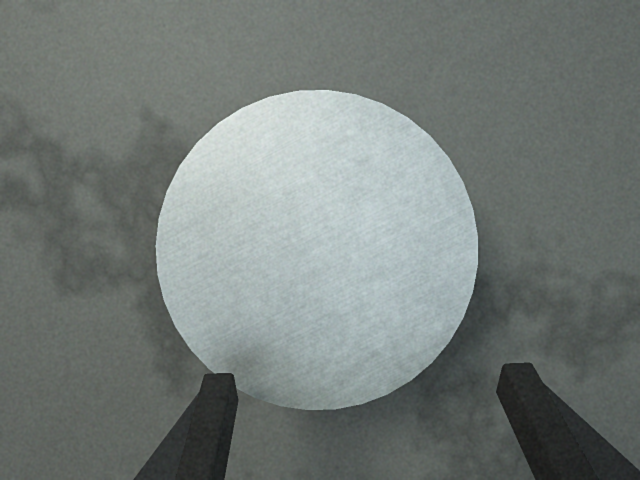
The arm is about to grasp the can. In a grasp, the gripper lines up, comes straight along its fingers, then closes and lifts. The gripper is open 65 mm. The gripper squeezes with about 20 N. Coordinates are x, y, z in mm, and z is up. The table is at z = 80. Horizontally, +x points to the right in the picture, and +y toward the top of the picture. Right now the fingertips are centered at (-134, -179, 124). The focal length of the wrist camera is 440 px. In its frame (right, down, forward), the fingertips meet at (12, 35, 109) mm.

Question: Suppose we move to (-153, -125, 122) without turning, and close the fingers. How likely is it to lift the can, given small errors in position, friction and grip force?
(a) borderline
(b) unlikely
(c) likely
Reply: b
